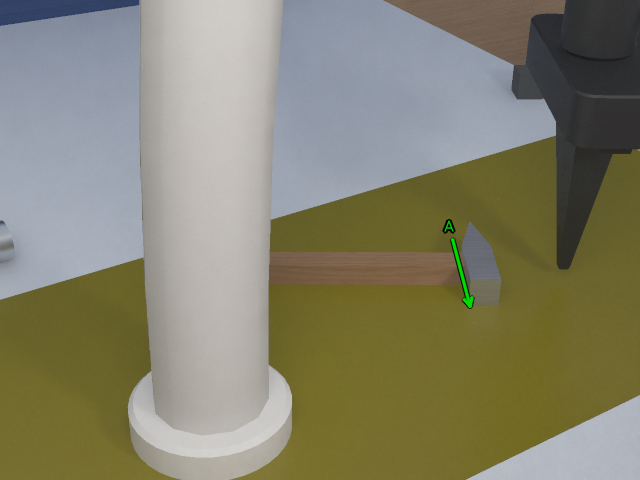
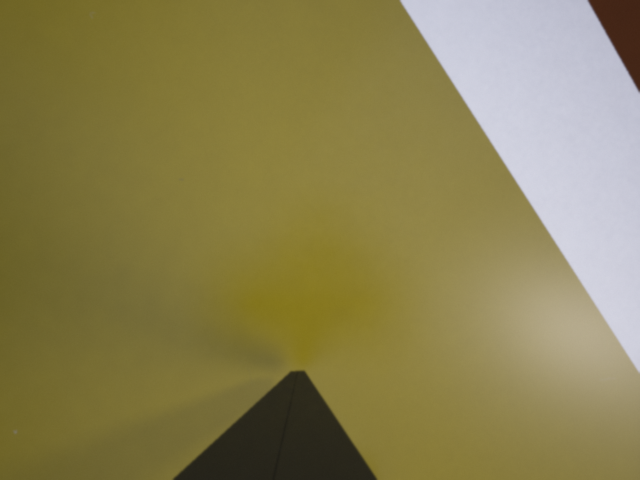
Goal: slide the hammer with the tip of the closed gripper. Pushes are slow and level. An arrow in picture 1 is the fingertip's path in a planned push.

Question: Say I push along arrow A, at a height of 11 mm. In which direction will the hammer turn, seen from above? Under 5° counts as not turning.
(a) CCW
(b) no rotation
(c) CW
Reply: b

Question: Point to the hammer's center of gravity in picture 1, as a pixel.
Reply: [457, 267]
